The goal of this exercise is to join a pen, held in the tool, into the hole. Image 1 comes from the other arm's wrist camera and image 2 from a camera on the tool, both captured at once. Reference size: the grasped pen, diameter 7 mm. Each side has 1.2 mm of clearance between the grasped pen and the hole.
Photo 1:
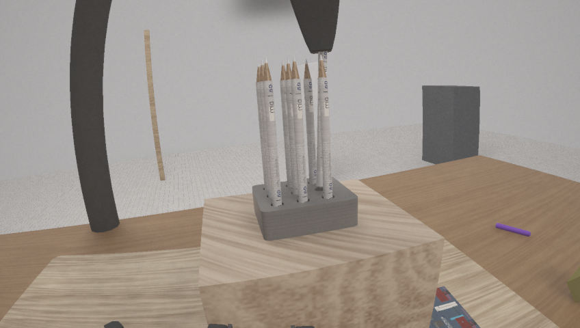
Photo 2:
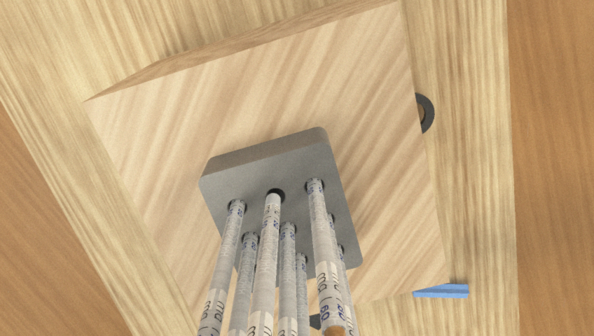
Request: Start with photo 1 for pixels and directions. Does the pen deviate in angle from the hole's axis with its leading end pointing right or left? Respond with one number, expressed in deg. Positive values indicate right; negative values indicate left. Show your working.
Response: Leading end at (320,186)
50 mm back along its center line: (321,125)
If it were straight, that would be at (317,125)
The difference has a component of 4.5 px right
At about 1.28 px/mm, that's 4.5 / 1.28 = 3.5 mm
Its back end leans asin(3.5 / 50) = 4° that way, so its leading end points left
Answer: -4
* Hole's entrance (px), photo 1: (320,189)
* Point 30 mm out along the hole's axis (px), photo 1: (318,153)
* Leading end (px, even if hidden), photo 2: (273,199)
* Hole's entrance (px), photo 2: (275,197)
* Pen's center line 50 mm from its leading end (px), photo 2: (267,257)
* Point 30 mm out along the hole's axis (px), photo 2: (273,232)
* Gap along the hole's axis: 1.8 mm
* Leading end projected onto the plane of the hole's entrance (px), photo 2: (273,197)
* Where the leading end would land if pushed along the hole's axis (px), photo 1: (320,188)
